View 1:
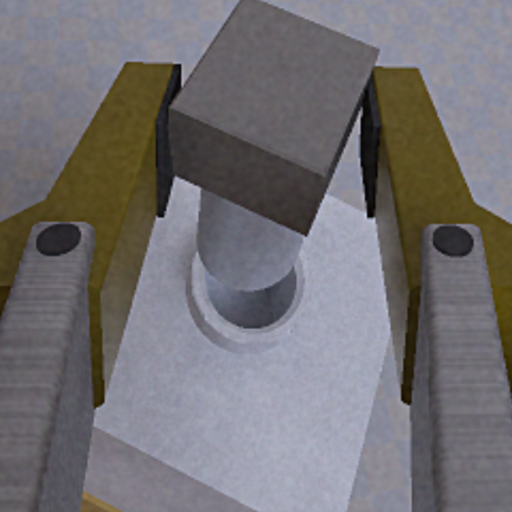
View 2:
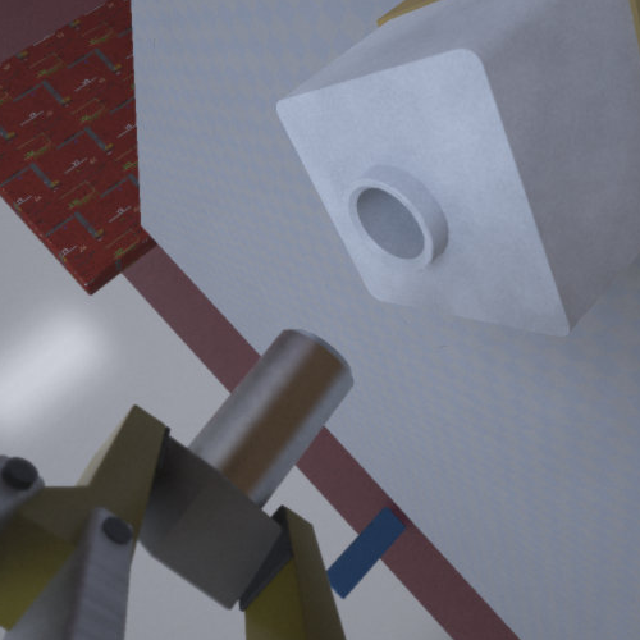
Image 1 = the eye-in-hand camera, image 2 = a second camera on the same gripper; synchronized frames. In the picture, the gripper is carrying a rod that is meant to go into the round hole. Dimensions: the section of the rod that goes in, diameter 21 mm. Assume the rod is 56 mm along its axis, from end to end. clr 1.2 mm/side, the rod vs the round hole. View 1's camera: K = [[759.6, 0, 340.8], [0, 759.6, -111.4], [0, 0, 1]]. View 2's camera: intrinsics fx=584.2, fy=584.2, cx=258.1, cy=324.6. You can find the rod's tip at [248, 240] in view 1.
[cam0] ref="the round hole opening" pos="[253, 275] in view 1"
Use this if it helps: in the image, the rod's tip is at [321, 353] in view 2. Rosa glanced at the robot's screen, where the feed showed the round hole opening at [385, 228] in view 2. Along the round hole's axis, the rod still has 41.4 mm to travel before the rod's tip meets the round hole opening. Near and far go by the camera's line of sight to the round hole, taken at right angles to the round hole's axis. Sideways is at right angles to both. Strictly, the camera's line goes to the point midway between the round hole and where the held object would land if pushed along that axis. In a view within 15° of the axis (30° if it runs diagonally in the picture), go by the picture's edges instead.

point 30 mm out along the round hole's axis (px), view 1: [285, 218]
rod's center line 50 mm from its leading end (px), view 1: [276, 97]
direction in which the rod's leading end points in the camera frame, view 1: [-0.17, 0.75, 0.64]
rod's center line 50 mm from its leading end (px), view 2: [183, 529]
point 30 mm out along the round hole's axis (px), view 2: [309, 295]
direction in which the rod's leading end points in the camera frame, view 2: [0.61, -0.74, 0.28]
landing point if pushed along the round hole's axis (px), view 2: [431, 249]
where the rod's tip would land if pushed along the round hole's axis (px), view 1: [207, 319]

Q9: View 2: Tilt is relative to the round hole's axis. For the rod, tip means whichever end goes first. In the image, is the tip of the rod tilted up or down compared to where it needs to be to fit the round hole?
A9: up

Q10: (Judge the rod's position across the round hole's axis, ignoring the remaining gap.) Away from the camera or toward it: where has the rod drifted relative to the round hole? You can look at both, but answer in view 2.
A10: Toward it

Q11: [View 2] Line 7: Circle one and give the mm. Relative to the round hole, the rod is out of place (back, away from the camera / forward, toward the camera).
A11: Forward, toward the camera, 9.0 mm
